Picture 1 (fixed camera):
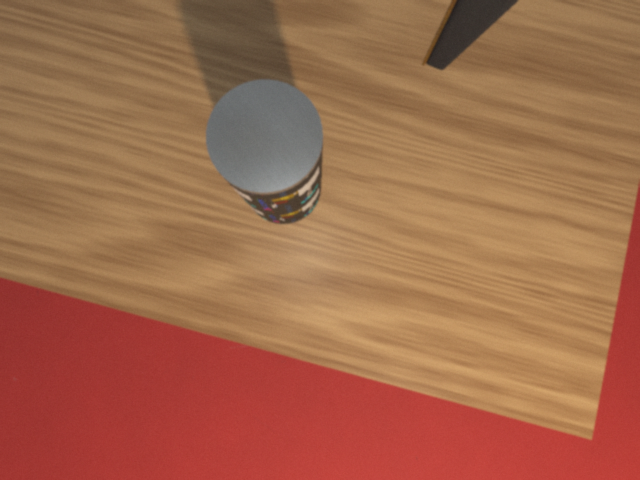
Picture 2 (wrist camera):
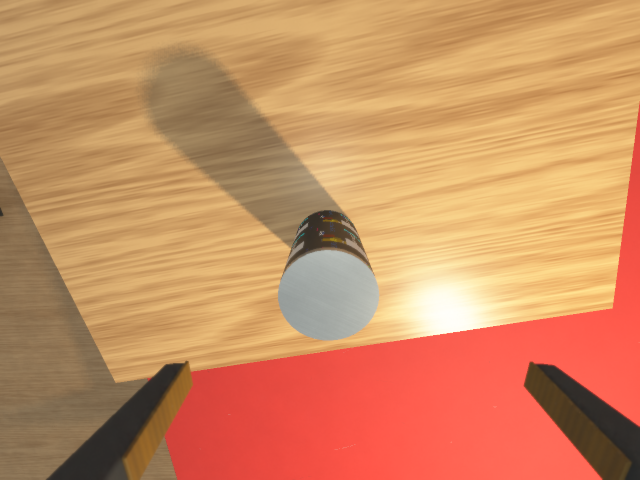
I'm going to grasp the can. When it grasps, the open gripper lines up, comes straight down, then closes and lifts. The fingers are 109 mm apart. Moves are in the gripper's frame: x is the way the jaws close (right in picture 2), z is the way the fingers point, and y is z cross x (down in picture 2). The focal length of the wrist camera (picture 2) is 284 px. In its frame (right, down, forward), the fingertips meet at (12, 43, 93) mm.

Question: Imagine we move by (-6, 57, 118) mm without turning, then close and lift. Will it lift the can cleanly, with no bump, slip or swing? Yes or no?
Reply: No

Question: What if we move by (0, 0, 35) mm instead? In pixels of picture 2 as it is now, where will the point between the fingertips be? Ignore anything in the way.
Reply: (348, 314)

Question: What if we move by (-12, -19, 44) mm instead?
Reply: (321, 266)

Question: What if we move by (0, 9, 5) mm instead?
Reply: (354, 384)

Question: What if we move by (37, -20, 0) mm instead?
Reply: (480, 318)

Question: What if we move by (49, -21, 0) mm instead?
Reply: (521, 317)
